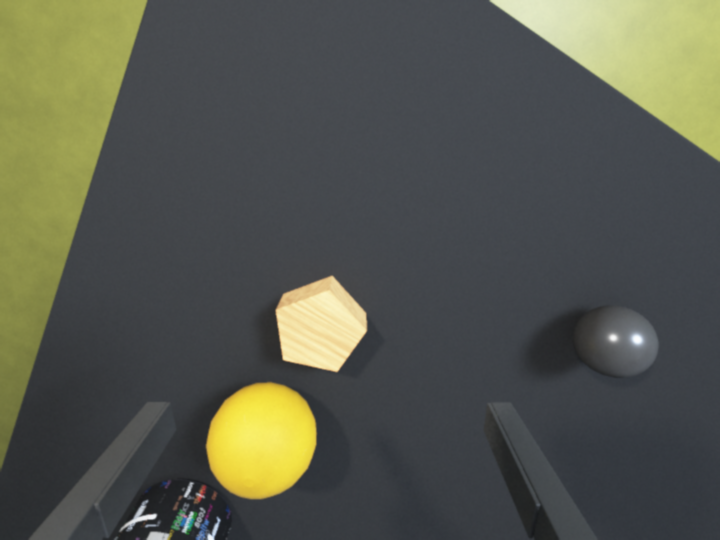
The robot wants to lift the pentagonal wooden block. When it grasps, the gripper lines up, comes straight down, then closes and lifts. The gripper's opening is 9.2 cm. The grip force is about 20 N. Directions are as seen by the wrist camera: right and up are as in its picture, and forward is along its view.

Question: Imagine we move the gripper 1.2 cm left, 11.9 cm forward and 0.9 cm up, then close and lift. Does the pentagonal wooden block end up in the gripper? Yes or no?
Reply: Yes

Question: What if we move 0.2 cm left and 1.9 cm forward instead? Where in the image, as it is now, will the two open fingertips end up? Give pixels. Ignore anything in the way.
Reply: (196, 394) and (461, 395)
